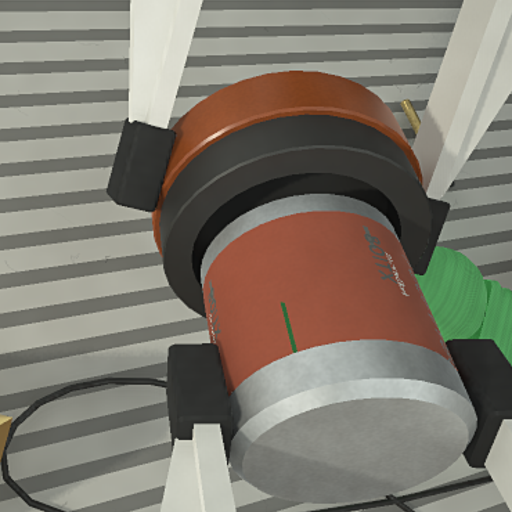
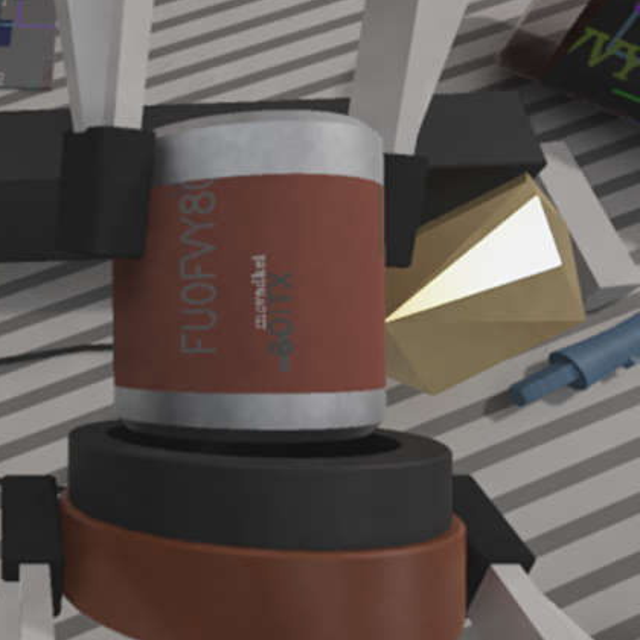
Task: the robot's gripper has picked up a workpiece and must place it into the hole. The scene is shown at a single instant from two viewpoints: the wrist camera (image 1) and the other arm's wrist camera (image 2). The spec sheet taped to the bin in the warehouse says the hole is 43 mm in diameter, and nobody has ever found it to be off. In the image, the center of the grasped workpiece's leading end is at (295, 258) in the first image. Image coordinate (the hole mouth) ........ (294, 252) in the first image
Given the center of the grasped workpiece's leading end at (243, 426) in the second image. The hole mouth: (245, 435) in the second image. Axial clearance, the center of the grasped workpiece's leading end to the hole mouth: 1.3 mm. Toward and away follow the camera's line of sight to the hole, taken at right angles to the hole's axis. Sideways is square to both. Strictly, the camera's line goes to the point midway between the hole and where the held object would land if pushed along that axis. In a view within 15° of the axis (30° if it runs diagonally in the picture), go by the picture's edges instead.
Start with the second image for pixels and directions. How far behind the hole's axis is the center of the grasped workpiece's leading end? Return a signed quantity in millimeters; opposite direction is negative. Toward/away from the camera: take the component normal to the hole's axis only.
0.5
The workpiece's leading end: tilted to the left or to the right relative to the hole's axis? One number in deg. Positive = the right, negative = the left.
1
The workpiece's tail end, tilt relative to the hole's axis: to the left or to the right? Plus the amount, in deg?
Left, 1 degree
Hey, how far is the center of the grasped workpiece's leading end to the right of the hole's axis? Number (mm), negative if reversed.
-0.4
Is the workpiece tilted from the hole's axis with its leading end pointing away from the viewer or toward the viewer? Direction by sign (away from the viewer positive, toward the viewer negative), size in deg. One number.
0
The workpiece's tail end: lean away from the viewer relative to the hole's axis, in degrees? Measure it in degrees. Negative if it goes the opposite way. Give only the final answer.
0
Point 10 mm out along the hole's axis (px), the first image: (304, 288)
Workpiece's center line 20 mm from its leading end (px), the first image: (317, 336)
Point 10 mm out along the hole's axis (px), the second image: (245, 371)
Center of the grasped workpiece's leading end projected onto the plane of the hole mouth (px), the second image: (243, 434)
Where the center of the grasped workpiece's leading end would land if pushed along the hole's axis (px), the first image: (293, 254)
